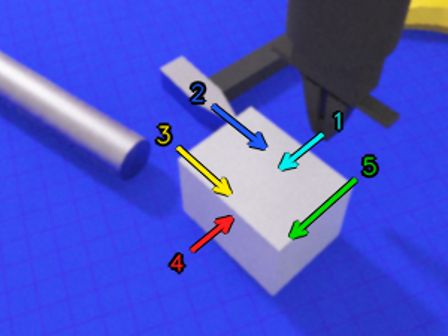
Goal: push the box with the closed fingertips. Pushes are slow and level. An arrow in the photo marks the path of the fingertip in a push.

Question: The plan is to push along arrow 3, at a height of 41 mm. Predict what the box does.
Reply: It slides, and turns counterclockwise by about 15° (seen from above).
